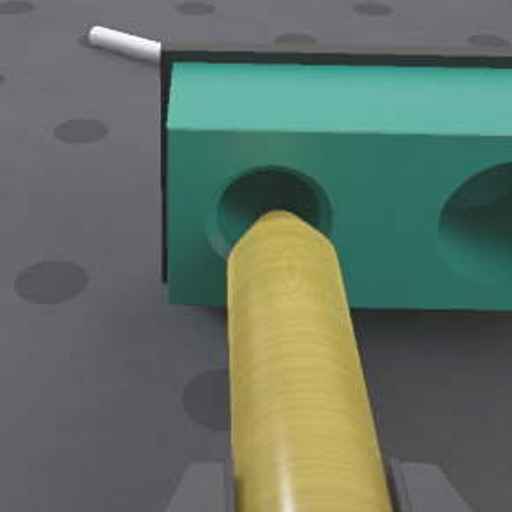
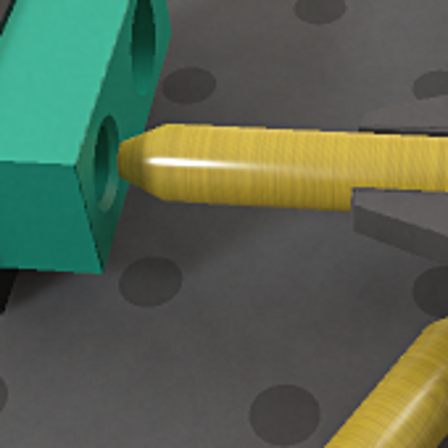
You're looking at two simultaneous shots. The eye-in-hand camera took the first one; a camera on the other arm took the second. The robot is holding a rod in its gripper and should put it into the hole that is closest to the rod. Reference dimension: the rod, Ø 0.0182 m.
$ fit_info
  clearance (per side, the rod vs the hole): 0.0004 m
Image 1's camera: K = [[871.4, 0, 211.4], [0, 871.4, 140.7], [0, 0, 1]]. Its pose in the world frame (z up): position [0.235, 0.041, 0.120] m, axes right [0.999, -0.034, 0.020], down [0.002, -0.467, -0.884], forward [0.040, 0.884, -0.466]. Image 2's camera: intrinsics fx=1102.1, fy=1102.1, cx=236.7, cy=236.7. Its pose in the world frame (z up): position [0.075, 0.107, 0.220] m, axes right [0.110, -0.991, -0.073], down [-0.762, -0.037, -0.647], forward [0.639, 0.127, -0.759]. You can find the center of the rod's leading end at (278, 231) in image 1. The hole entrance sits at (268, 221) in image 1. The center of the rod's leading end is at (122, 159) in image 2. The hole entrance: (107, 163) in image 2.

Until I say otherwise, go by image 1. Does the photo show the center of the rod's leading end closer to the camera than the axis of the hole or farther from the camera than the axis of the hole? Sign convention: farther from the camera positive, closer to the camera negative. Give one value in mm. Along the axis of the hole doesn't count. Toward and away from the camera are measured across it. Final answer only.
0.2
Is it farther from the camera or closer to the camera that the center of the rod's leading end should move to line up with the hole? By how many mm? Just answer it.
Closer, 0.2 mm
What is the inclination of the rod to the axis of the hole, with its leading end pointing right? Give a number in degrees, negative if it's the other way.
0
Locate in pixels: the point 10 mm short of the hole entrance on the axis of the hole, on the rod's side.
(272, 253)
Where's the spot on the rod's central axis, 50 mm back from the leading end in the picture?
(305, 457)
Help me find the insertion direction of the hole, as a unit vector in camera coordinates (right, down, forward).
[0.00, -0.47, 0.88]
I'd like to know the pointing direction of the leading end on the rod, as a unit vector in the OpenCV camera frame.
[0.00, -0.47, 0.88]
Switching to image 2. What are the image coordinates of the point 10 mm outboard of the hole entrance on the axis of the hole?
(148, 165)
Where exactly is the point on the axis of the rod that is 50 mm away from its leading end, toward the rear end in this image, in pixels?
(333, 171)
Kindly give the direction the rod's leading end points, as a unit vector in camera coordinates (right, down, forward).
[-0.99, -0.06, 0.15]
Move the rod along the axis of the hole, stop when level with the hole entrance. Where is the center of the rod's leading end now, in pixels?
(108, 159)
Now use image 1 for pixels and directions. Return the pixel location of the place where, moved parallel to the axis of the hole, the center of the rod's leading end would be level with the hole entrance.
(276, 221)
